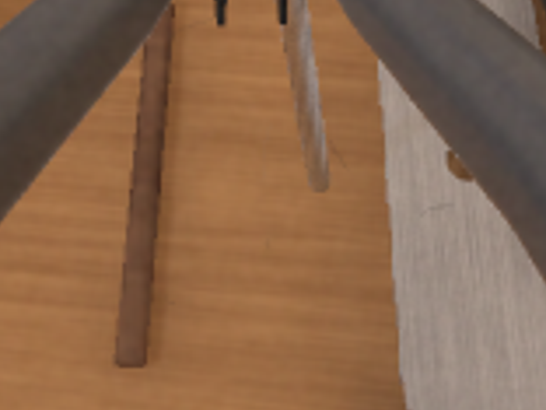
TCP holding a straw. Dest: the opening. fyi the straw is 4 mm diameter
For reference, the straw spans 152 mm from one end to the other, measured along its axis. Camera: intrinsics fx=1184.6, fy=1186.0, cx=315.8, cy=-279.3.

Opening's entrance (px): [467, 159]
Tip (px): [319, 181]
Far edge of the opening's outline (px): [468, 137]
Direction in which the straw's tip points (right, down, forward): [0.05, 0.62, 0.78]
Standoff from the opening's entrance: 4.9 mm
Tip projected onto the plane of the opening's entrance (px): [319, 189]
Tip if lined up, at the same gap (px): [469, 150]
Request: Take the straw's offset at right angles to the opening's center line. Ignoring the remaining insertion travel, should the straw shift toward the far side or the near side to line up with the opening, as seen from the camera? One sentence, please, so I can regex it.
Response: It should shift toward the far side.
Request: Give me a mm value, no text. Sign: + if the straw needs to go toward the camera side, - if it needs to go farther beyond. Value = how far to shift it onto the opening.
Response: -9.0
